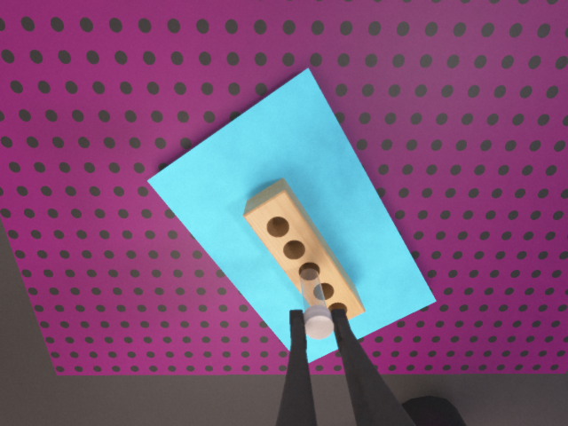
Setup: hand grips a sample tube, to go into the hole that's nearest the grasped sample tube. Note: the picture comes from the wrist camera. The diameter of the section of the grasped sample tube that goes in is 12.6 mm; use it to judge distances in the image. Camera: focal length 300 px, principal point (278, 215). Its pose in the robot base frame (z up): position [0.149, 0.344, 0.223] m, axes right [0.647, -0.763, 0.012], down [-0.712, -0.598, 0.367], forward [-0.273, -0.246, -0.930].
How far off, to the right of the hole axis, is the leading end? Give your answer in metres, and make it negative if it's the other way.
-0.001

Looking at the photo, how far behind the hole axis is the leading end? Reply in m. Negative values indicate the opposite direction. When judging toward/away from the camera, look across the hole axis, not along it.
0.000

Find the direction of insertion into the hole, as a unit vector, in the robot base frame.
[0.00, 0.00, -1.00]

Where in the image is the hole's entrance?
(309, 271)

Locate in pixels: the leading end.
(309, 275)

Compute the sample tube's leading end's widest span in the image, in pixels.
17 px

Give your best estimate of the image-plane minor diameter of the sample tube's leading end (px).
15 px

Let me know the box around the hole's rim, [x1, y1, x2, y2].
[298, 262, 320, 280]

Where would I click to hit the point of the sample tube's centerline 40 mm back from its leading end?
(316, 316)

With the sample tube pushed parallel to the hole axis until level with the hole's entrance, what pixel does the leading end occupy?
(308, 272)

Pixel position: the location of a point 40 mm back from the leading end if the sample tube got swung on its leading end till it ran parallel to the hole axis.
(316, 317)

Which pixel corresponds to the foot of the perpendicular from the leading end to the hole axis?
(310, 275)
